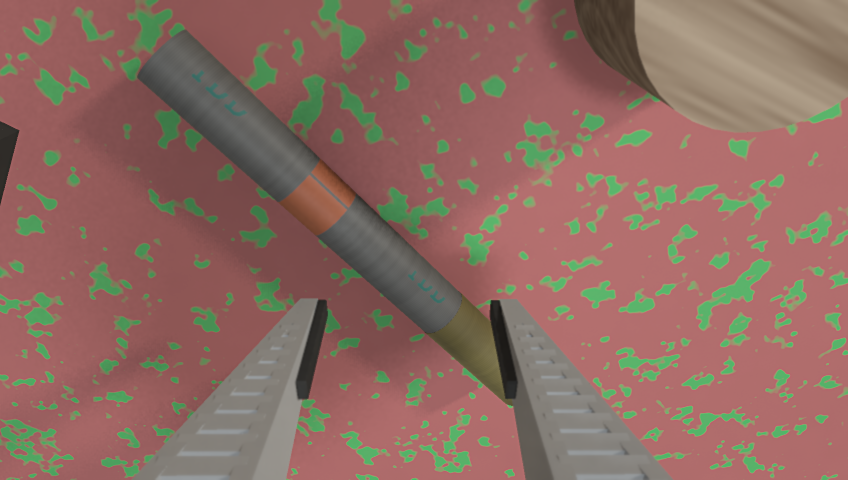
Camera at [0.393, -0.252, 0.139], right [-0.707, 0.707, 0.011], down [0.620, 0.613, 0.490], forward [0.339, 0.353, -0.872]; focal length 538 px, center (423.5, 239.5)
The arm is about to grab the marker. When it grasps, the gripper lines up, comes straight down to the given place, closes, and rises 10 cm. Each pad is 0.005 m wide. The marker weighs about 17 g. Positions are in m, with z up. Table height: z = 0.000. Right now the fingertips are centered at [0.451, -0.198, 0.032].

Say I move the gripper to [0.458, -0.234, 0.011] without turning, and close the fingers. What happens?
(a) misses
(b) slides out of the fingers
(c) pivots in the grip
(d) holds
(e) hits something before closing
b

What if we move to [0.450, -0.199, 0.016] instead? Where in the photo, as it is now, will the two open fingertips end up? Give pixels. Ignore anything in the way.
[335, 267] and [483, 267]

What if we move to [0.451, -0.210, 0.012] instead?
[303, 237] and [451, 238]

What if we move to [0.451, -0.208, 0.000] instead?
[315, 221] and [453, 222]
